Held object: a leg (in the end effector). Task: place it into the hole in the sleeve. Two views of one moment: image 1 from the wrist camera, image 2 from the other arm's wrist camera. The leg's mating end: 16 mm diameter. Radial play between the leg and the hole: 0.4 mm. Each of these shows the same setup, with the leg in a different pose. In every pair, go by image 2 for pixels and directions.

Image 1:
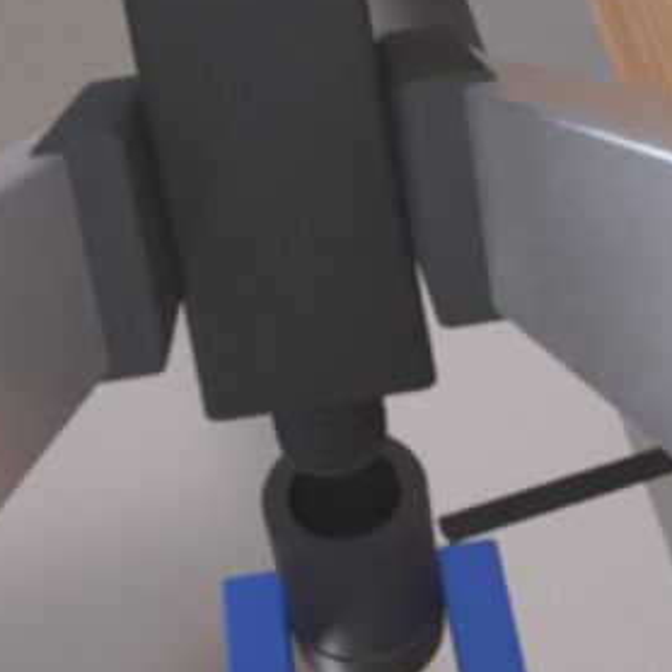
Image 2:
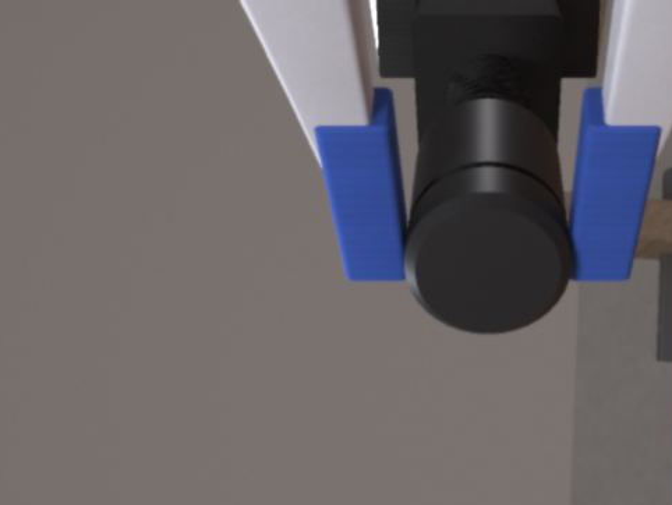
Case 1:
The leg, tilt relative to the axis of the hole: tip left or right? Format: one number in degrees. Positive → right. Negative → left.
0
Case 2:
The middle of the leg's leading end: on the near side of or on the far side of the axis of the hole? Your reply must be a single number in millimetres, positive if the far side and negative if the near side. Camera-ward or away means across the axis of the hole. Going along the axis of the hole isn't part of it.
0.0
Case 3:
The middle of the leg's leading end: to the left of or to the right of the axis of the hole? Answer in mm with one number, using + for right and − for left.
0.0
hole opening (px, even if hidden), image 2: (487, 168)
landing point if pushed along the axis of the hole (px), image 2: (487, 168)
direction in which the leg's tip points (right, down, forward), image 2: [0.00, 0.68, -0.74]
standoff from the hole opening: 11.8 mm

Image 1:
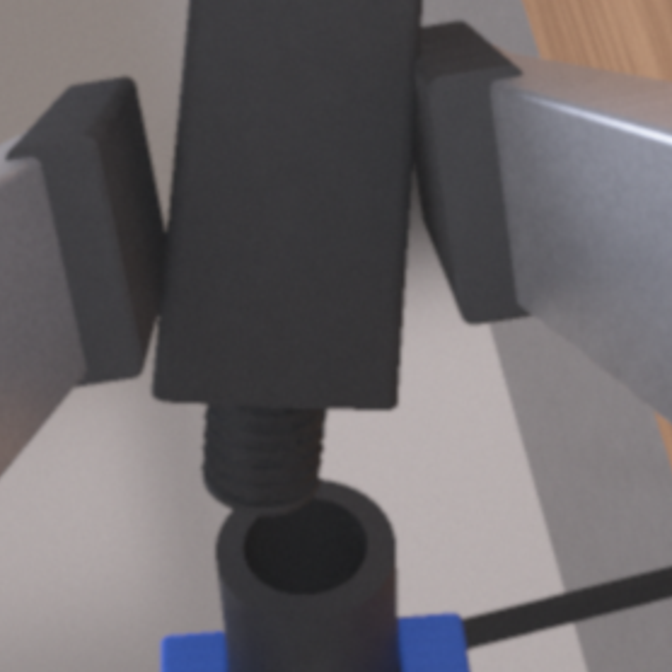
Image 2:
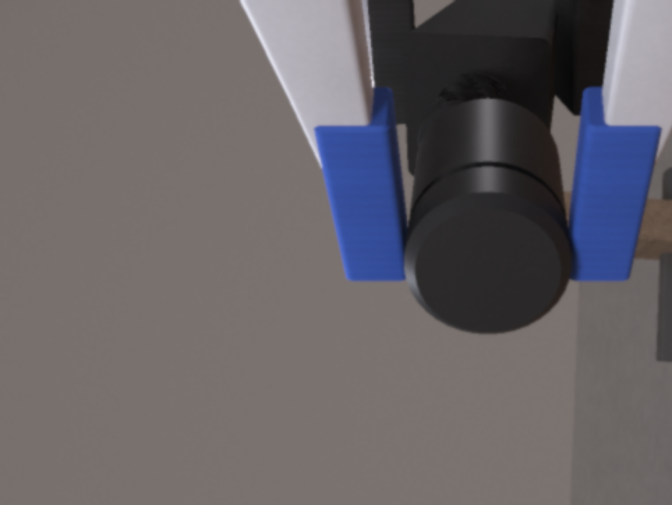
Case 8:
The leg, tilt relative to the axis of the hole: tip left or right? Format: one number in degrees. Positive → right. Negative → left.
-8
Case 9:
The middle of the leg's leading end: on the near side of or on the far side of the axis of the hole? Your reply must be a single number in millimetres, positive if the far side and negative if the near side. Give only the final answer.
1.3
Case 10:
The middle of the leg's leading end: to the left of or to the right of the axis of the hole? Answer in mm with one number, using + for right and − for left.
-5.2
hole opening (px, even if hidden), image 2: (487, 168)
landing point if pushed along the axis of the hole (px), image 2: (457, 174)
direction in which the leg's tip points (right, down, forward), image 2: [-0.14, 0.57, -0.81]
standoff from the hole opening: 10.9 mm

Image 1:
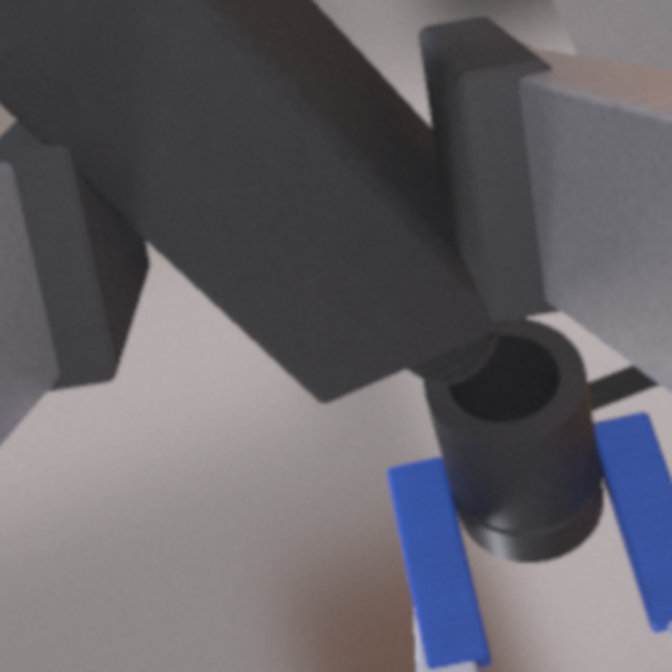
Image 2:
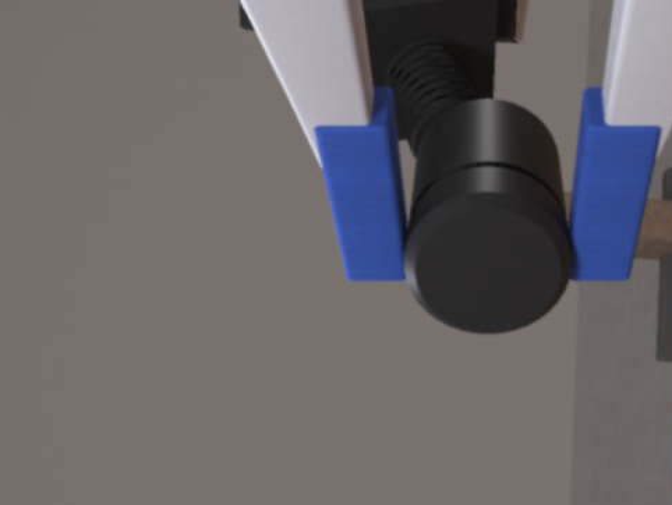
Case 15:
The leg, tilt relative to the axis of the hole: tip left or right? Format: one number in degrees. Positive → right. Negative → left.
18
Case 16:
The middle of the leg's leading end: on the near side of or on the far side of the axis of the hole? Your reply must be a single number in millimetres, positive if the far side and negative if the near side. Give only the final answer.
0.5
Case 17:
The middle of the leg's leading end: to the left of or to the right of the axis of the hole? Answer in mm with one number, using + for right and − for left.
-6.2
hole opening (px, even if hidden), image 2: (487, 168)
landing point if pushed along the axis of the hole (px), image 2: (451, 169)
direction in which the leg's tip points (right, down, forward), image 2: [0.30, 0.78, -0.54]
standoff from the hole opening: 11.1 mm

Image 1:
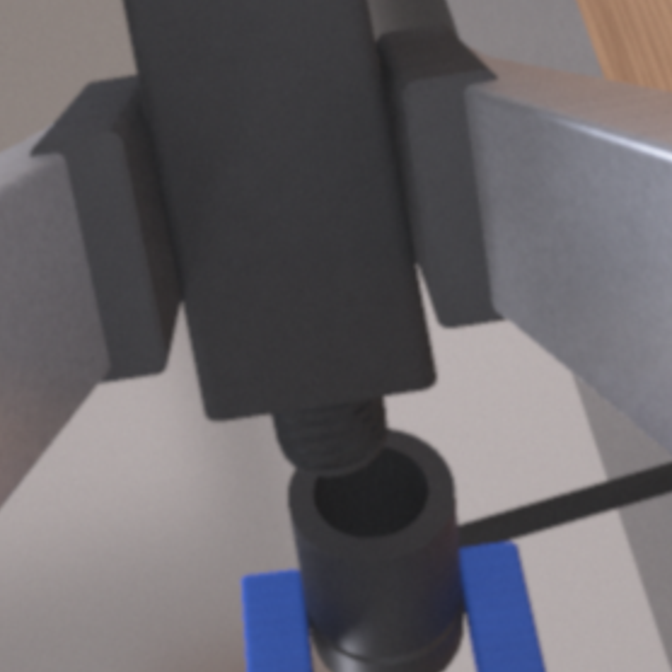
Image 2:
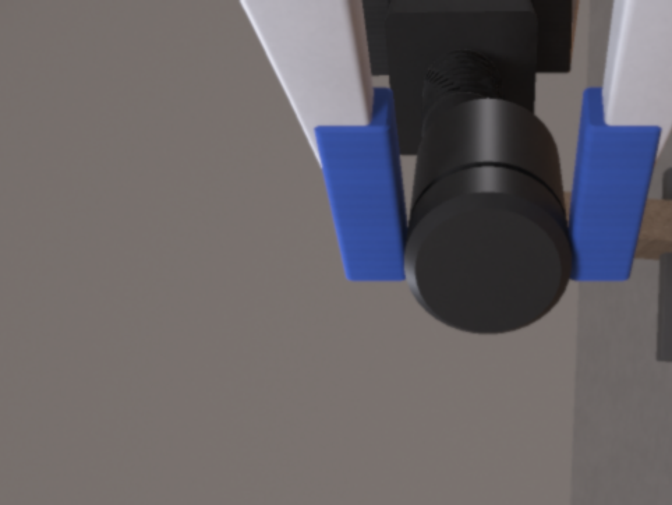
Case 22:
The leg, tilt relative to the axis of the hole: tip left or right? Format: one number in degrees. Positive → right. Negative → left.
2
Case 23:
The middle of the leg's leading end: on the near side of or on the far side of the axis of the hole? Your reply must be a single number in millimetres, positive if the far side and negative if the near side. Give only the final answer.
-0.1
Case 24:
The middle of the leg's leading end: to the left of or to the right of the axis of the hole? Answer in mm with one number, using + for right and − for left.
-4.3
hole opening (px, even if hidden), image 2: (487, 168)
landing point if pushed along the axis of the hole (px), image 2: (463, 167)
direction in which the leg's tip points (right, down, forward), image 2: [0.03, 0.69, -0.73]
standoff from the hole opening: 12.2 mm

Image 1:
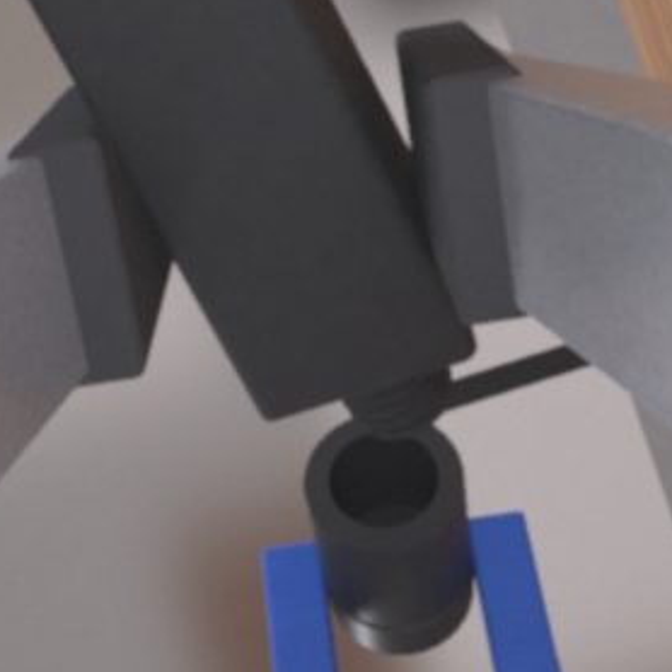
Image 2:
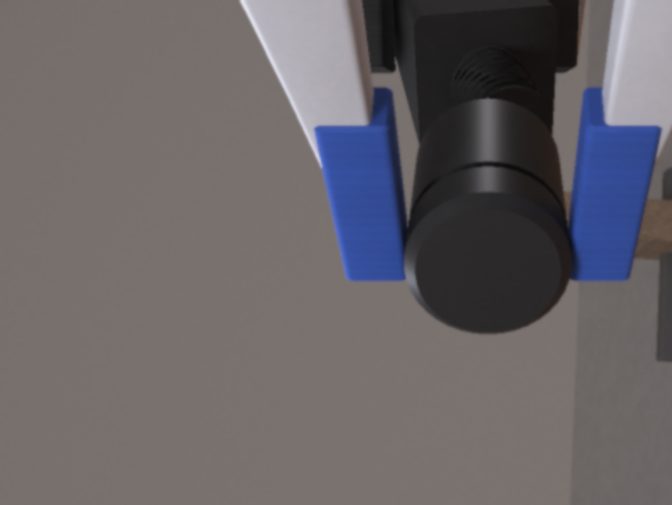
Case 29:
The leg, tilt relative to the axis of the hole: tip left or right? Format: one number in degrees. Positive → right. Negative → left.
13
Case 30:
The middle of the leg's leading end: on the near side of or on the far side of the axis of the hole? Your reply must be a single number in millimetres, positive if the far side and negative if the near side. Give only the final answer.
1.2
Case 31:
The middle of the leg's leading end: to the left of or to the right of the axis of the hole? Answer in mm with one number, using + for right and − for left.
4.5
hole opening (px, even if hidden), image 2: (487, 168)
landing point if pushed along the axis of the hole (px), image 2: (514, 174)
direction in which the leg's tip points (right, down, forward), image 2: [0.23, 0.66, -0.71]
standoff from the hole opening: 17.7 mm
